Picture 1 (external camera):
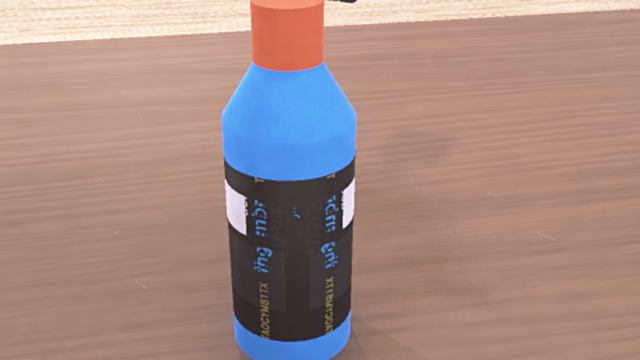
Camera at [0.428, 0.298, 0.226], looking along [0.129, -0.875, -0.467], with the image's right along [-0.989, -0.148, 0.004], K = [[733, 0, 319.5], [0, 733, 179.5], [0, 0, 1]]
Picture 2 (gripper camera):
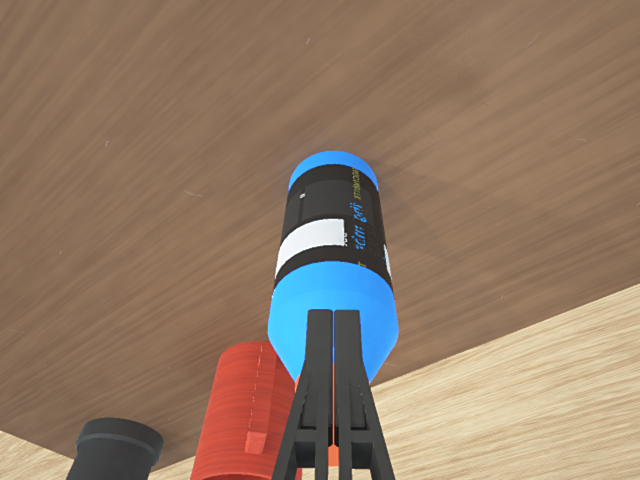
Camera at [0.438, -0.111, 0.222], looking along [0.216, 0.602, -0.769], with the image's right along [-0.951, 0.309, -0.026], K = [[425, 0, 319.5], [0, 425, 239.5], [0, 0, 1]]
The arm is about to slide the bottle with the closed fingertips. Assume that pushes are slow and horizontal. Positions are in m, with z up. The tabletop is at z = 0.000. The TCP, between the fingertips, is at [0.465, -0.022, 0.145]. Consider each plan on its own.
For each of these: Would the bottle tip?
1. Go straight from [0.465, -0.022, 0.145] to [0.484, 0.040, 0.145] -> Yes.
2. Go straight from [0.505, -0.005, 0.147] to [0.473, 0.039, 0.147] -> Yes.
